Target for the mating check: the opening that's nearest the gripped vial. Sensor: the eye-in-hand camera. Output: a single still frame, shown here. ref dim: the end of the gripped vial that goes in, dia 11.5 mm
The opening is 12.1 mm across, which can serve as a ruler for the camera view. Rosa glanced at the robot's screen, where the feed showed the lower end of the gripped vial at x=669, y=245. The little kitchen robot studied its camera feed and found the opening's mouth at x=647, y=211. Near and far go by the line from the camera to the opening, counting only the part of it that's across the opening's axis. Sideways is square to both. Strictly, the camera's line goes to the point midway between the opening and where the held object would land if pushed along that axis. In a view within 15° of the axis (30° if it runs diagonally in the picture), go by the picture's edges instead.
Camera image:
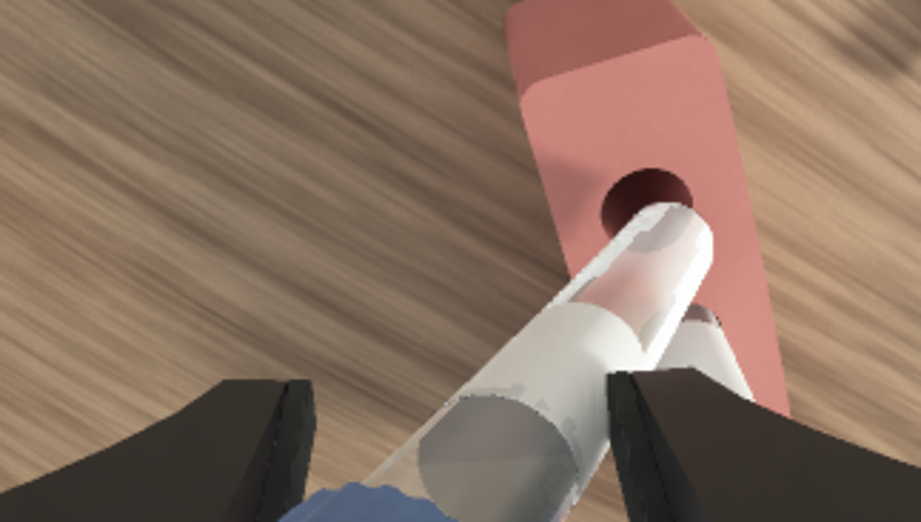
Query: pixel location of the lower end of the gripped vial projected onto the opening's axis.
x=654, y=228
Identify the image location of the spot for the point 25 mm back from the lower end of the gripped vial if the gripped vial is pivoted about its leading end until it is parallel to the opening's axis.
x=717, y=354
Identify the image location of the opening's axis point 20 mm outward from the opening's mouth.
x=680, y=288
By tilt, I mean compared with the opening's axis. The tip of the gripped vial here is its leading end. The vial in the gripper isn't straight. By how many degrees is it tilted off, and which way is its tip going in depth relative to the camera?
21°, tip away from the camera
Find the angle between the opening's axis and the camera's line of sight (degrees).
28
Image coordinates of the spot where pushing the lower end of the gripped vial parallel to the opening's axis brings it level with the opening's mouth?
x=661, y=227
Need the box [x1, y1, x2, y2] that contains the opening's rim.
[600, 168, 693, 253]
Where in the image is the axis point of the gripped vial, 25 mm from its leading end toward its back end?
x=624, y=306
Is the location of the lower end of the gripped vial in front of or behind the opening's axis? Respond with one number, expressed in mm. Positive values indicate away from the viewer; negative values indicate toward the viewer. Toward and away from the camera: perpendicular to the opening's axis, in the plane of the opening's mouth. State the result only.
3
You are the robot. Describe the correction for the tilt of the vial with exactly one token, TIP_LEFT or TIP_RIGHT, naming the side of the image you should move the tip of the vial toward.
TIP_LEFT
